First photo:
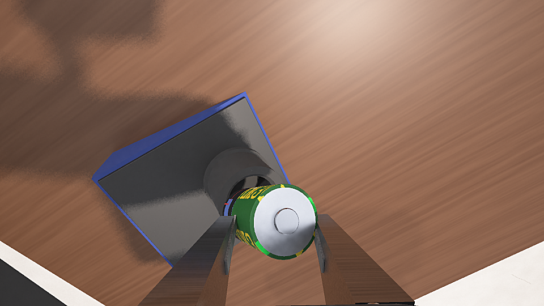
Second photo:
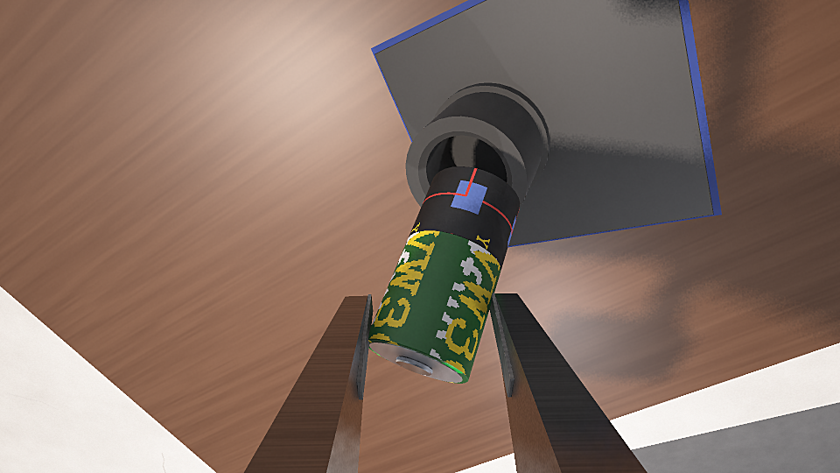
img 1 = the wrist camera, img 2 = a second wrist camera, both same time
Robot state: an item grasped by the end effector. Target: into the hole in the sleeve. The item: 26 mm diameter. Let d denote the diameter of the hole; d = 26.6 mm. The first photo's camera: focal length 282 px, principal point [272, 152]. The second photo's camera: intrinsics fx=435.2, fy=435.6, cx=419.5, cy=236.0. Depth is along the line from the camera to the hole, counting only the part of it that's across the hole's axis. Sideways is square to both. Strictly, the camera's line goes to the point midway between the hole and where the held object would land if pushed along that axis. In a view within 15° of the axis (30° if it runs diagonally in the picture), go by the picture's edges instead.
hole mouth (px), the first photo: [253, 199]
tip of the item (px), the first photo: [247, 213]
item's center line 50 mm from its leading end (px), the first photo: [285, 221]
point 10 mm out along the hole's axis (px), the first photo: [259, 208]
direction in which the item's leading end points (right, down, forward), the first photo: [-0.35, 0.15, 0.93]
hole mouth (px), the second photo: [463, 178]
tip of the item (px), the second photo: [475, 195]
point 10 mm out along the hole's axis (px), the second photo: [452, 193]
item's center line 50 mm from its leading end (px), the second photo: [415, 363]
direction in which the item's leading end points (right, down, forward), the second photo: [0.34, -0.83, 0.44]
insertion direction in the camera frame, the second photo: [0.38, -0.52, 0.76]
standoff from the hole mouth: 11 mm
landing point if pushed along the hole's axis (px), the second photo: [485, 179]
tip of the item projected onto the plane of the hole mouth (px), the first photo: [240, 204]
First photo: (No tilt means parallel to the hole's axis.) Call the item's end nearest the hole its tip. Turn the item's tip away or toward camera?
toward
